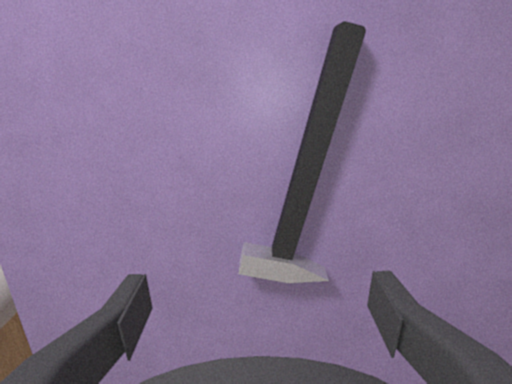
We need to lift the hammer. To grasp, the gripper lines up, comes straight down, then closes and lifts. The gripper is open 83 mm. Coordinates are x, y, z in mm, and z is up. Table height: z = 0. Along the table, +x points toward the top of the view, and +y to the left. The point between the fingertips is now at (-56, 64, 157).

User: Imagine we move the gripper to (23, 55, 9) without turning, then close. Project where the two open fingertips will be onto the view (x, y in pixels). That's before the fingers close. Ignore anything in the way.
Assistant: (214, 66) and (326, 64)

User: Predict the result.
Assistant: A finger hits the hammer on the way in.
